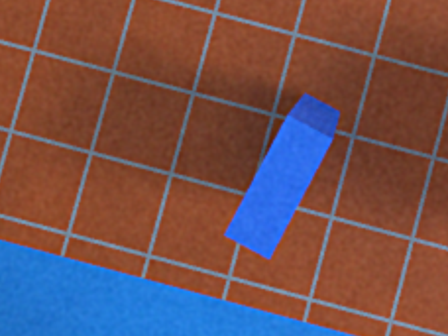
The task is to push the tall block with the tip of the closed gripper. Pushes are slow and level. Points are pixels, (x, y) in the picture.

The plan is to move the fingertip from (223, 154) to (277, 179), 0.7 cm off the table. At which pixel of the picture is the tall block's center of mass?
(289, 165)

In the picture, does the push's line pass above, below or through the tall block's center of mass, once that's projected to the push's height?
Below it

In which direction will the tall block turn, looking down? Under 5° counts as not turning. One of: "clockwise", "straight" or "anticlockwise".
anticlockwise
